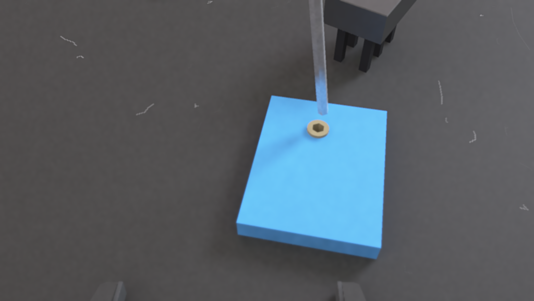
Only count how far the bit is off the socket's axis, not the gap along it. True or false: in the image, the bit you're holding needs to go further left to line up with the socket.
True

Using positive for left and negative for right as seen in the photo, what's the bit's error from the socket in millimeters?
-1.0 mm

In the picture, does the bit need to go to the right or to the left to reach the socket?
It needs to go to the left.

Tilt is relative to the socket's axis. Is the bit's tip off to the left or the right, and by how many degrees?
The right, 8°

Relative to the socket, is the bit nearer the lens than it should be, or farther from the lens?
Farther

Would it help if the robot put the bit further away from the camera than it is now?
No
